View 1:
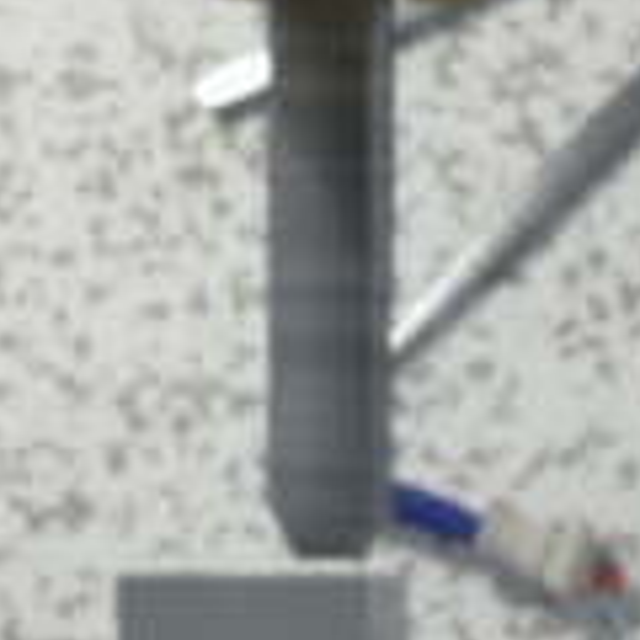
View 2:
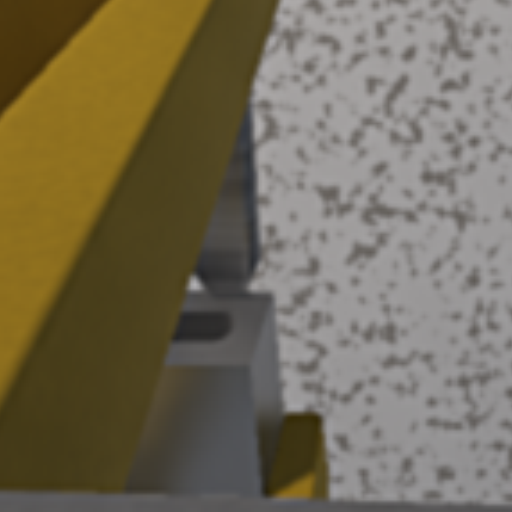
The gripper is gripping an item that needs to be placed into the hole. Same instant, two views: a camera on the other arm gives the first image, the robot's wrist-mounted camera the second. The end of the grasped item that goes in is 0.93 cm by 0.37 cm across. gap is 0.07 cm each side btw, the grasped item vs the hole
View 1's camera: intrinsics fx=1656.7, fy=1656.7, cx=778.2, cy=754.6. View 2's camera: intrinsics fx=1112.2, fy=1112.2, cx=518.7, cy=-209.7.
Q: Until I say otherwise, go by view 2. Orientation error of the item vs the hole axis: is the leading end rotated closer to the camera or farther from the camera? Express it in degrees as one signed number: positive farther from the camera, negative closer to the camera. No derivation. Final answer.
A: -1
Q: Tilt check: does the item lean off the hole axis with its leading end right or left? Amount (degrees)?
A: Left, 1°
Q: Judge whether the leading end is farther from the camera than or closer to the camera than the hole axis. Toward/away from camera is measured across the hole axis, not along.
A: Farther
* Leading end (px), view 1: [329, 559]
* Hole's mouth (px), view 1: [268, 574]
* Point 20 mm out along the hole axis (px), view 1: [261, 291]
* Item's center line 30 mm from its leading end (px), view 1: [330, 153]
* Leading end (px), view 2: [225, 286]
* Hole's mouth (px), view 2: [189, 326]
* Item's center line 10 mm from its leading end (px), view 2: [220, 216]
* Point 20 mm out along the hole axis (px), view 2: [173, 182]
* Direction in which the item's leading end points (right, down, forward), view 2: [-0.01, 0.97, 0.25]
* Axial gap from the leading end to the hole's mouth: 1.0 mm
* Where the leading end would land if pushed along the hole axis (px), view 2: [226, 293]
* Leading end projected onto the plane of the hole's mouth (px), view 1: [330, 573]
